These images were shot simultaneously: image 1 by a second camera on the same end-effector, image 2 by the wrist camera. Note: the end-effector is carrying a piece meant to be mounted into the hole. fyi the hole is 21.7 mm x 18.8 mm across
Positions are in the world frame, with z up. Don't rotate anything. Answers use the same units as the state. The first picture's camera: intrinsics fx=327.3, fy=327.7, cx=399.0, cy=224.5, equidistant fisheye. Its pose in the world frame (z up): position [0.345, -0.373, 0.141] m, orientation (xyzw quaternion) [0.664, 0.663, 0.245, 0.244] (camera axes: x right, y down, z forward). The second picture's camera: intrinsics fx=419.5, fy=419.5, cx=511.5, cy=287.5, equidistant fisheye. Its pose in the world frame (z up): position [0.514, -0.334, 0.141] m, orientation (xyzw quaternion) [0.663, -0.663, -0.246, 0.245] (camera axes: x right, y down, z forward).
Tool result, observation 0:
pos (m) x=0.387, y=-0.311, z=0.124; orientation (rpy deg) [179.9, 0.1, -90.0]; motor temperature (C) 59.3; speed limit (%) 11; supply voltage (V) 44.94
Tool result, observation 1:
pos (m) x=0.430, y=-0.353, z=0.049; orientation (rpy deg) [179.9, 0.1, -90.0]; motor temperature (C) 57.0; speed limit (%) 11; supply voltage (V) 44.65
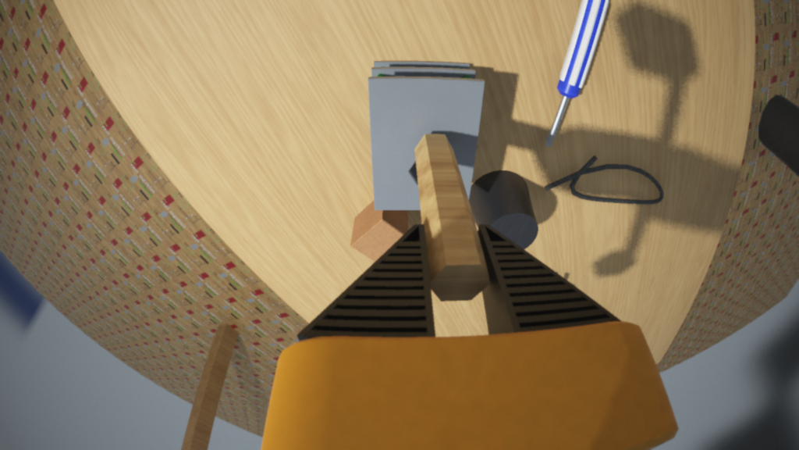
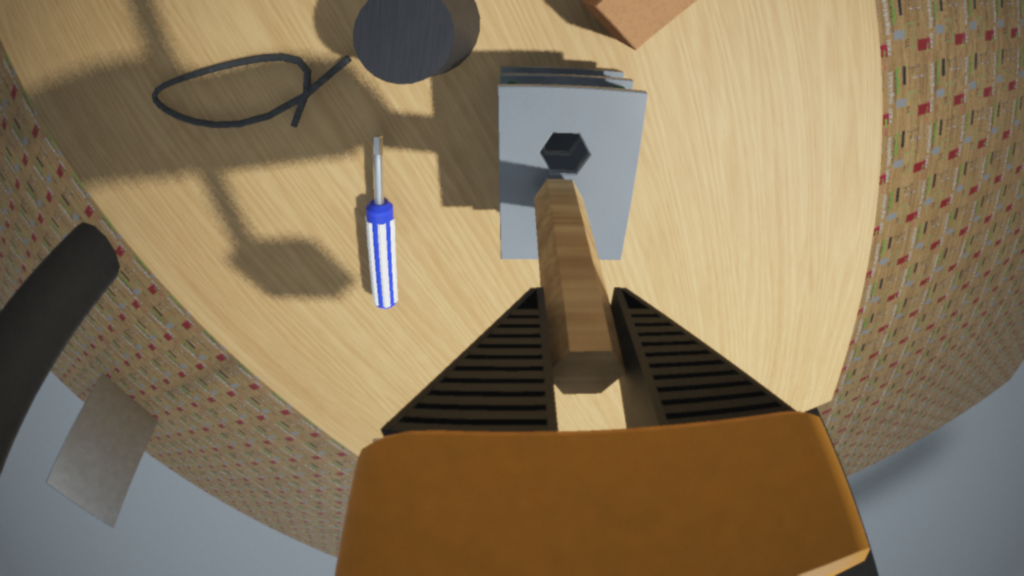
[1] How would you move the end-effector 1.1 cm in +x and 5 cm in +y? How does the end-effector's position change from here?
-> x=0.011, y=0.050, z=0.000
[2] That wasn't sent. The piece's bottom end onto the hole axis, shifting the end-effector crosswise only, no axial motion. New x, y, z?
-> x=0.448, y=-0.355, z=0.049
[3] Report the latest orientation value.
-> [179.9, 0.1, -90.0]
